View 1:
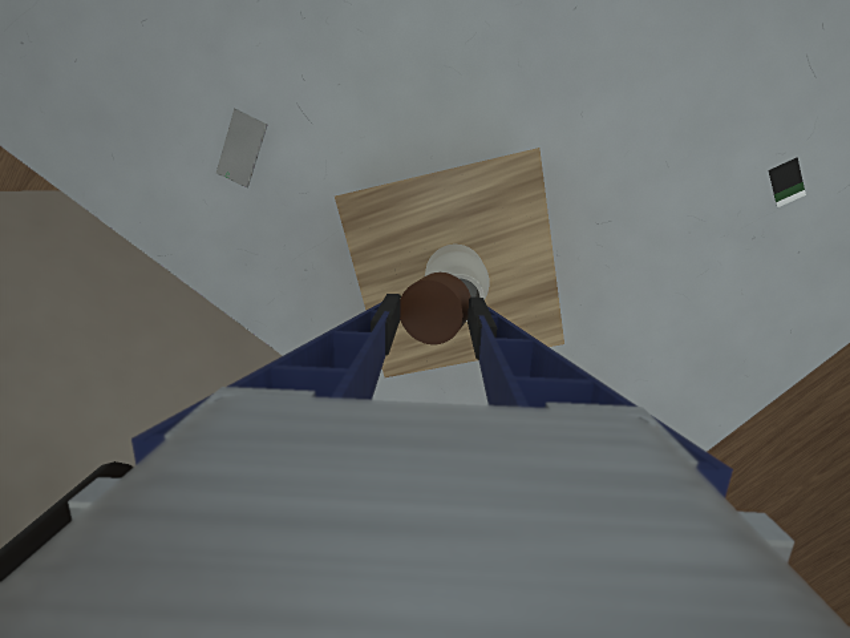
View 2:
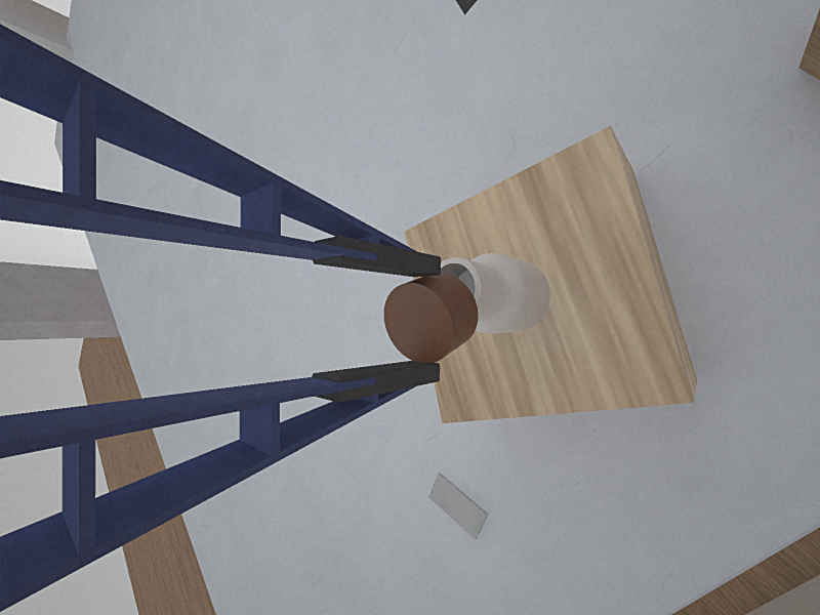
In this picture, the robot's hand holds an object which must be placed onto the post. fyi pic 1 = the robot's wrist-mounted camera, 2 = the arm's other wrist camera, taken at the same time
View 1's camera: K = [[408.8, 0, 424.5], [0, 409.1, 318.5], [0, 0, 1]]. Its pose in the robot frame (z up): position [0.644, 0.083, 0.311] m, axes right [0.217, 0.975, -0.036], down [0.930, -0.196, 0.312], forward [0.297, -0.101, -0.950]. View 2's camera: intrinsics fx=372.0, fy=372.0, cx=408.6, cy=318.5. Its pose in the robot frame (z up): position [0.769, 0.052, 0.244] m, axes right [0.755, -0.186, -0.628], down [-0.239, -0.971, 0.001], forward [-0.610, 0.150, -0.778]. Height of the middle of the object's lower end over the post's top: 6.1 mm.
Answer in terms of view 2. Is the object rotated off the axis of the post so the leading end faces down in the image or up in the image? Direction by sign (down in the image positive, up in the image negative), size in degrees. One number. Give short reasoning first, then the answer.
Leading end at x=443, y=310
10 mm back along its center line: x=428, y=317
If it were straight, that would be at x=427, y=309
The difference has a component of 8.3 px down in the image
At about 2.85 px/mm, that's 8.3 / 2.85 = 2.9 mm
Its tail end leans asin(2.9 / 10) = 17° that way, so its leading end points up in the image
Final answer: -17

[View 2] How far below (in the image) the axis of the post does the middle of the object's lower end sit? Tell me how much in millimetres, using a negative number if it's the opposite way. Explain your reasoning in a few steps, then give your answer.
Leading end at x=443, y=310, post at x=452, y=289
Gap along the axis ≈ 6.1 mm
Pushed straight on, it lands at x=452, y=310
Its miss has a component of 21.1 px down in the image
Scale that way ≈ 2.6 px/mm
Offset = 21.1 / 2.6 = 8.1 mm
Final answer: 8.1
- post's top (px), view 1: x=458, y=299
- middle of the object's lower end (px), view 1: x=441, y=302
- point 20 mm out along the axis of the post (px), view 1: x=460, y=311
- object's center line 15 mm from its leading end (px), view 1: x=431, y=311
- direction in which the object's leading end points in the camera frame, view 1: [0.33, -0.29, 0.90]
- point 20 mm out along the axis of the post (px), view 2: x=420, y=285
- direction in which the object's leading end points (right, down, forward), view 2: [0.60, -0.29, 0.75]
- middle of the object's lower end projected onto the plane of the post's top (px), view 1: x=441, y=299

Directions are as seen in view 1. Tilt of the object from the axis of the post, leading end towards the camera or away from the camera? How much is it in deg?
away, 2°

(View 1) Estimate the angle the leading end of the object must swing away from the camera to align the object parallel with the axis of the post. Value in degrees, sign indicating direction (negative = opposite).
-2
